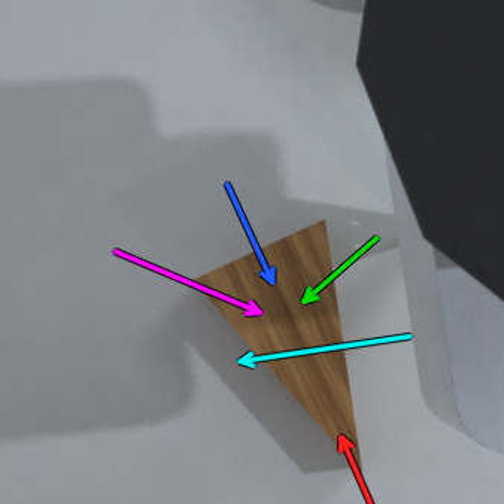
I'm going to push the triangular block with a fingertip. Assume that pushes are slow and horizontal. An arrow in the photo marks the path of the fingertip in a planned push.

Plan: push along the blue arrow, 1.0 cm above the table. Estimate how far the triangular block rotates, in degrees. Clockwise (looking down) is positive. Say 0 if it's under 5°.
0

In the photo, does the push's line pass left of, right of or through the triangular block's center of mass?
Through it

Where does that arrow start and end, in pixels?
From (227, 184) to (272, 282)
